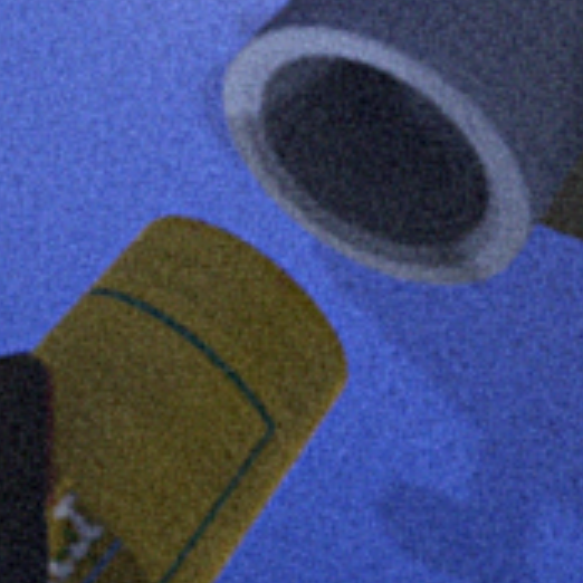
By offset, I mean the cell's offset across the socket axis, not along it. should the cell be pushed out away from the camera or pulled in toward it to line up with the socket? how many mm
pulled in toward the camera, 11.3 mm
